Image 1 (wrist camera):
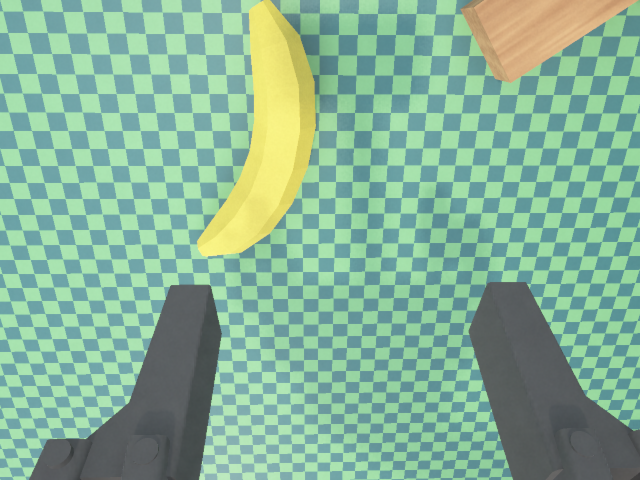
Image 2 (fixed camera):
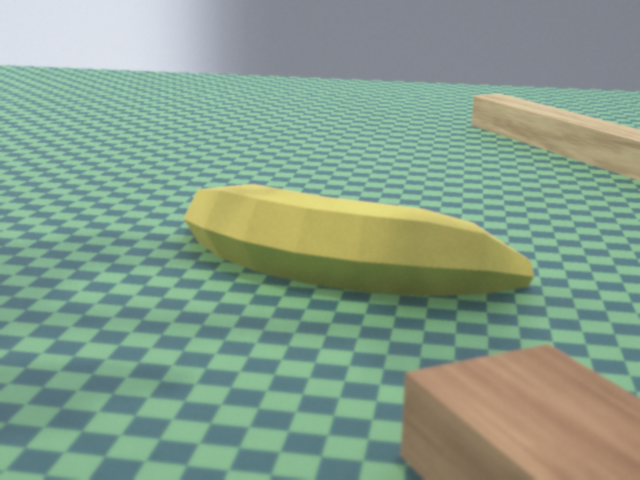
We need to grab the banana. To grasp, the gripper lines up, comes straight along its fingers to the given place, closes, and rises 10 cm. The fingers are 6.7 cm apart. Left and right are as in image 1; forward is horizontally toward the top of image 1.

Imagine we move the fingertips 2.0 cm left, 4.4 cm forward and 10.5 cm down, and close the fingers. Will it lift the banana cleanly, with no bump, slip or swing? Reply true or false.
true

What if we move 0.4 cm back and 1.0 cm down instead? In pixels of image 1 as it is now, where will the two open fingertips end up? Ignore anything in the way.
[226, 303] and [465, 301]

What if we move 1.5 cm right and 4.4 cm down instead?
[284, 239] and [478, 238]

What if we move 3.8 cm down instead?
[236, 248] and [439, 247]
